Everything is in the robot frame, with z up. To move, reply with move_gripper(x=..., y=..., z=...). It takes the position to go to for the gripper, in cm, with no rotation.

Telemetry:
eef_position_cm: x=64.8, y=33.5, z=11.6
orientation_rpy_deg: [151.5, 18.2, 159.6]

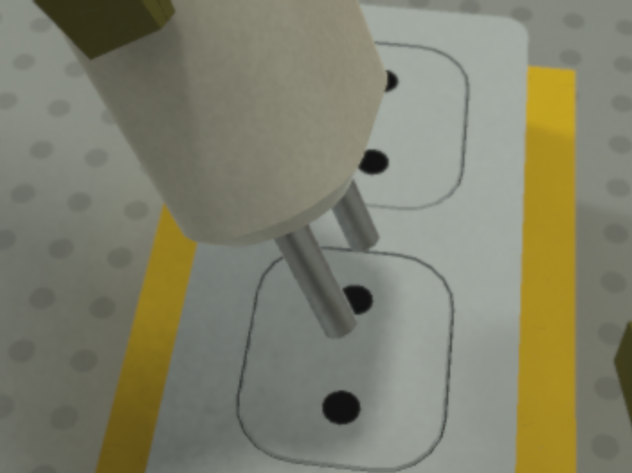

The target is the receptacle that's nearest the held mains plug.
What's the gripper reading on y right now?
33.5 cm
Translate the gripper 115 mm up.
move_gripper(x=64.8, y=33.5, z=23.1)
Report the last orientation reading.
[151.5, 18.2, 159.6]
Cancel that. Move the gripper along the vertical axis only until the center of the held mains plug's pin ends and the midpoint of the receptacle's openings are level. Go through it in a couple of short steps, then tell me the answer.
Now at x=64.8, y=33.5, z=11.6
Move by x=0.0, y=0.0, z=-1.8
x: 64.8 + 0.0 = 64.8
y: 33.5 + 0.0 = 33.5
z: 11.6 - 1.8 = 9.8
Answer: move_gripper(x=64.8, y=33.5, z=9.8)
